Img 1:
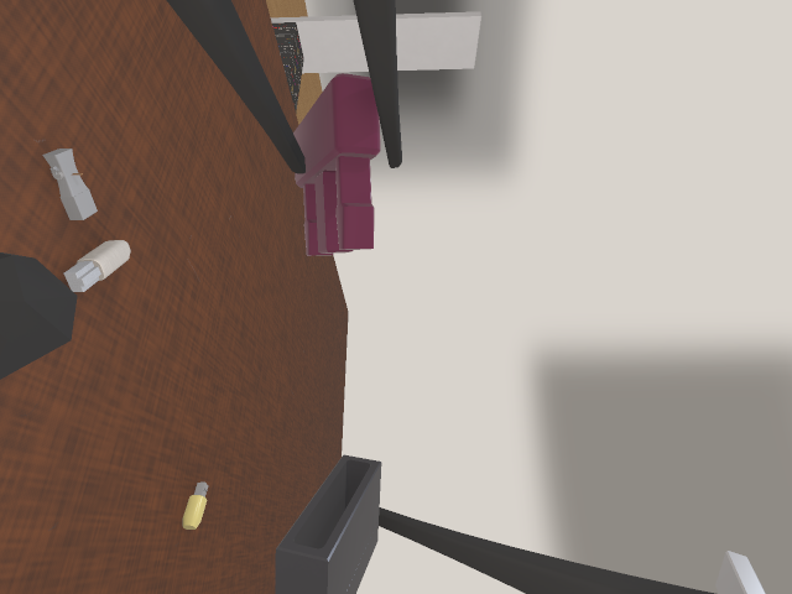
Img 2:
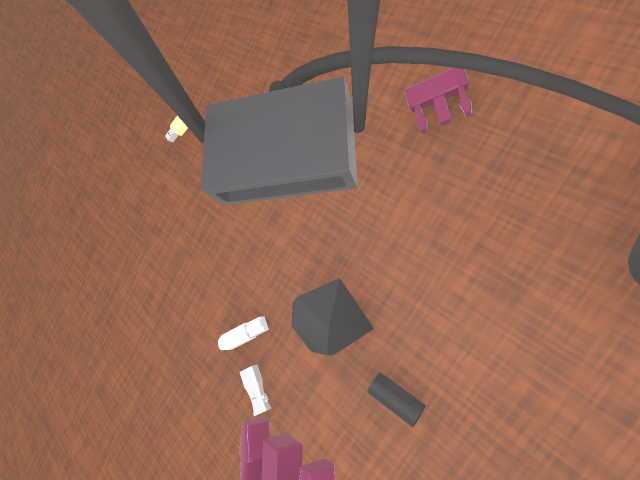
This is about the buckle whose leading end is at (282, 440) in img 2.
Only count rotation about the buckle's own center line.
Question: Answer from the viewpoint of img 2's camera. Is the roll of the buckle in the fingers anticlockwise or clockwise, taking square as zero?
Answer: clockwise
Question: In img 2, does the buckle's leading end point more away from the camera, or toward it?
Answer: toward
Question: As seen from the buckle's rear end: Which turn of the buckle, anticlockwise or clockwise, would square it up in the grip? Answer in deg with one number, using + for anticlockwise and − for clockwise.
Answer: -30
